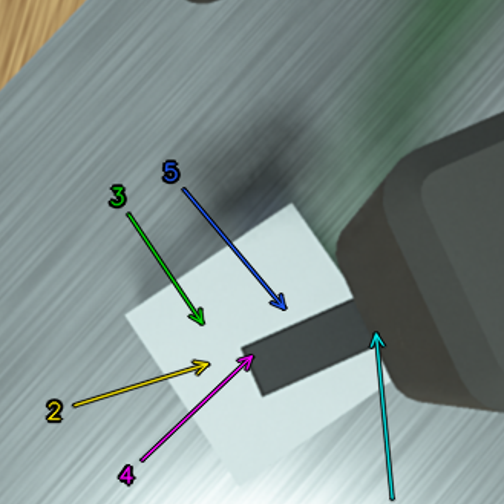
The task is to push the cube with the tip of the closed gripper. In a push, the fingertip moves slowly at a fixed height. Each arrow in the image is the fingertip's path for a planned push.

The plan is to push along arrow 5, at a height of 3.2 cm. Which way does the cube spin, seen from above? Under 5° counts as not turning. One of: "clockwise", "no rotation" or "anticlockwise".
clockwise
